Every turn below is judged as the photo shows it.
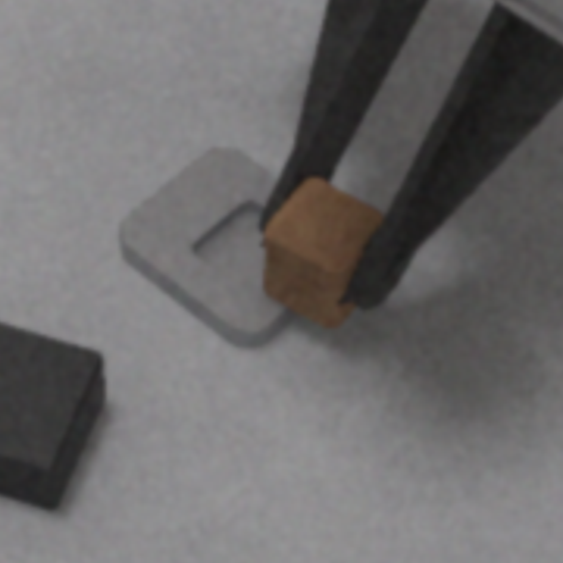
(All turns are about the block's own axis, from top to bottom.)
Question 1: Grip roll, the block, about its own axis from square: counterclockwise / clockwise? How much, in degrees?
9 degrees counterclockwise
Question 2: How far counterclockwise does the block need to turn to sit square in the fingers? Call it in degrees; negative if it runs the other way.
-9
